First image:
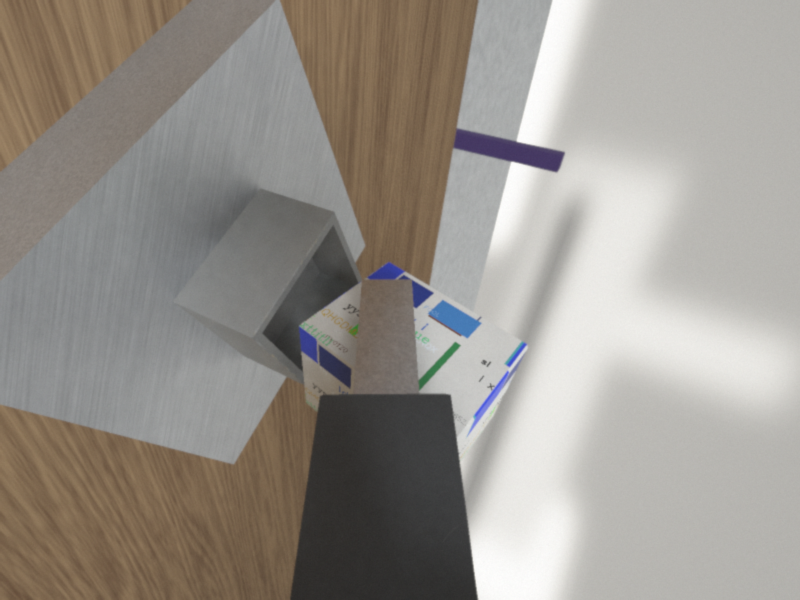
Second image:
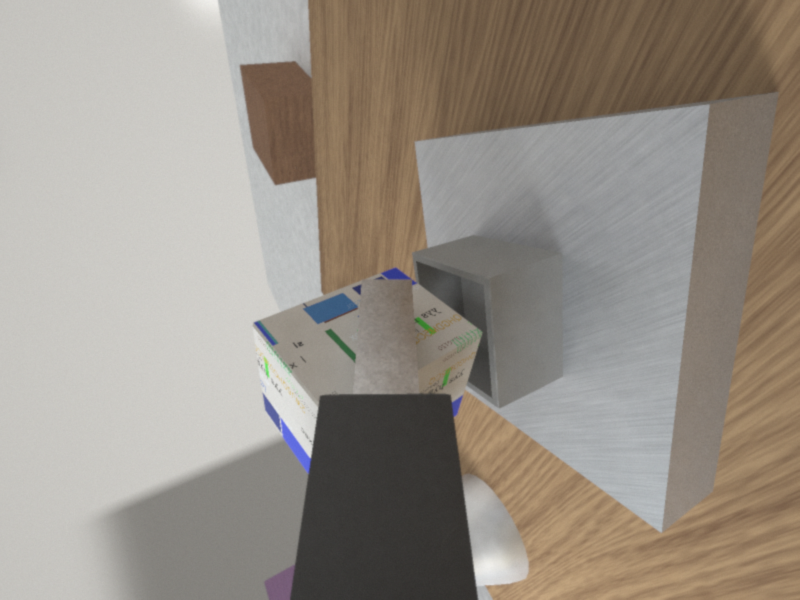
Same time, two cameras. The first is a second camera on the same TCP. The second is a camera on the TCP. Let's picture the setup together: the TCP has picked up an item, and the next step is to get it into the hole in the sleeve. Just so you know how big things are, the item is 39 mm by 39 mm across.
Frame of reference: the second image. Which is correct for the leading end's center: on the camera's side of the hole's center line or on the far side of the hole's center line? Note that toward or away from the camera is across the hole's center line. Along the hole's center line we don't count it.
Camera's side

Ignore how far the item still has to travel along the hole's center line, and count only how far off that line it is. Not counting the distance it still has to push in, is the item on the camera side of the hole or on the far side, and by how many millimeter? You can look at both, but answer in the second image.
On the camera side, 4.4 mm.

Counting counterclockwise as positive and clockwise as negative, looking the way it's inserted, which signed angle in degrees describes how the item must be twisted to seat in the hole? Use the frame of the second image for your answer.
22°

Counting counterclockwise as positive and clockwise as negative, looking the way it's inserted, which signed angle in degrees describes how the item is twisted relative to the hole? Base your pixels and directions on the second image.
-22°

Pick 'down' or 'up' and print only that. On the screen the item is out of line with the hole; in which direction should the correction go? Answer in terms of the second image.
up

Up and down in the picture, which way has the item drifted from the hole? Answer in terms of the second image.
Down

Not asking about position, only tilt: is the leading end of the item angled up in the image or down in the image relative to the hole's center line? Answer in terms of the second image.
Up

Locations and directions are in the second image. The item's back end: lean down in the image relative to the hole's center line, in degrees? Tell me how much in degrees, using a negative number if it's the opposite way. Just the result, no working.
6

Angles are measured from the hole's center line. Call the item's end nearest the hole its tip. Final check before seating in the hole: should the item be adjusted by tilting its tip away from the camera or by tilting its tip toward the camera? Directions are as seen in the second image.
It should be adjusted by tilting its tip 10° toward the camera.

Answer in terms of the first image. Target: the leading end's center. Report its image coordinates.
[345, 332]

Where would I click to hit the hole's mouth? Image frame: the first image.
[320, 306]

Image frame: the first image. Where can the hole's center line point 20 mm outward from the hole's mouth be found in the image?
[369, 326]

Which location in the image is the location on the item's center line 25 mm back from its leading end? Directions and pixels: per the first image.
[404, 374]

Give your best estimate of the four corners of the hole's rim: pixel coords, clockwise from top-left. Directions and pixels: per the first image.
[333, 224], [360, 287], [308, 377], [261, 333]

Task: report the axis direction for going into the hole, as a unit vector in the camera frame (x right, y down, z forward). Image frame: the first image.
[-0.89, -0.33, 0.31]

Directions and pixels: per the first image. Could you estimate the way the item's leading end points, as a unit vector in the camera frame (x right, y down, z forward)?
[-0.78, -0.49, 0.38]

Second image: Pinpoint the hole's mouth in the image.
[451, 325]

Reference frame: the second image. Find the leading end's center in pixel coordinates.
[428, 340]

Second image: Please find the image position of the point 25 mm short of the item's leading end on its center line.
[370, 372]

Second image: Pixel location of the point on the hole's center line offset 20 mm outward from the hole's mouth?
[404, 343]

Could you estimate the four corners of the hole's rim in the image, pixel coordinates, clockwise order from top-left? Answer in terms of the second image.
[415, 260], [483, 284], [492, 398], [428, 353]

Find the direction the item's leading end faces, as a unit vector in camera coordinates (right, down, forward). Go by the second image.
[0.76, -0.34, 0.56]

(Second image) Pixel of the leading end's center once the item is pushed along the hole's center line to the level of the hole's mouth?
[459, 328]

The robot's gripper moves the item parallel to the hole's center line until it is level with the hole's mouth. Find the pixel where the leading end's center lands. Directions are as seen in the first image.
[312, 318]

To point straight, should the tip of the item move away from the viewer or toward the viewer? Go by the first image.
toward

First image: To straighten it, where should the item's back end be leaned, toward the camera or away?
It should be leaned away from the camera.
